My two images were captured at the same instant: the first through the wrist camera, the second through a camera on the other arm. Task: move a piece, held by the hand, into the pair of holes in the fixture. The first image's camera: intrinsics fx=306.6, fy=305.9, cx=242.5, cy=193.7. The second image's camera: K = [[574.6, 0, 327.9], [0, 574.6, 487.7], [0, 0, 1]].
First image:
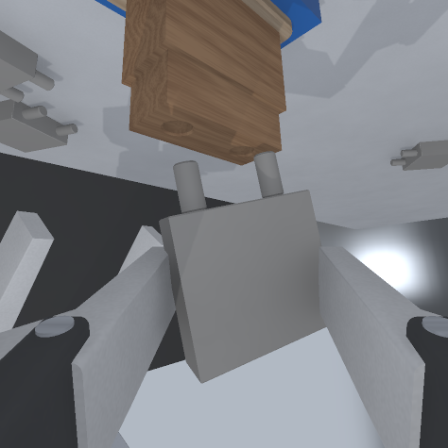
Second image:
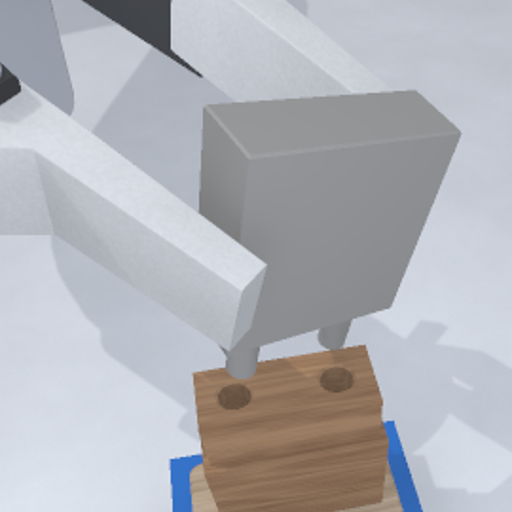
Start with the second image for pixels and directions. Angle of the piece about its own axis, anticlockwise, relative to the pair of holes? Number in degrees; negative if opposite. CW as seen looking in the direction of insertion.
22.4
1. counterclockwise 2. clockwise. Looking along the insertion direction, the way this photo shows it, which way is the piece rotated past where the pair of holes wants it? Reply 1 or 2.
1
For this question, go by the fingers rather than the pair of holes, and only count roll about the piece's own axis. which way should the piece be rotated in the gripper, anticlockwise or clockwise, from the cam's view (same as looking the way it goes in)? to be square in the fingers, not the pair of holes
anticlockwise
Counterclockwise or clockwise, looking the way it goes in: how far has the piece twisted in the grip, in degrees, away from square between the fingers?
clockwise, 25.9 degrees
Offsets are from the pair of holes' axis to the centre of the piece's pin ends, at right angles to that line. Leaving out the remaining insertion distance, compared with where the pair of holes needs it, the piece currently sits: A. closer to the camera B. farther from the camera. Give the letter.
B
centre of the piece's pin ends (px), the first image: [226, 158]
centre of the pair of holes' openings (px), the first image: [213, 141]
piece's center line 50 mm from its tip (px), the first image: [262, 327]
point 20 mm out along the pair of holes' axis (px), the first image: [214, 204]
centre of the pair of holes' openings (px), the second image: [285, 386]
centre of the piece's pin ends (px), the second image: [287, 354]
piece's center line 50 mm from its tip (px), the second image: [337, 144]
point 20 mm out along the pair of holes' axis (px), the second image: [277, 325]
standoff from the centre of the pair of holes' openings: 6.3 mm
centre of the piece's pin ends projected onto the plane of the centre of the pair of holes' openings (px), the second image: [289, 372]
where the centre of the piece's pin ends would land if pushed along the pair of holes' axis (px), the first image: [226, 138]
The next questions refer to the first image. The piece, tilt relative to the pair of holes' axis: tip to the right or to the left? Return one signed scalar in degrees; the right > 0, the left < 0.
-9.8
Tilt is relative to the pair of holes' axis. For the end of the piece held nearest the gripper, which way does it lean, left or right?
right
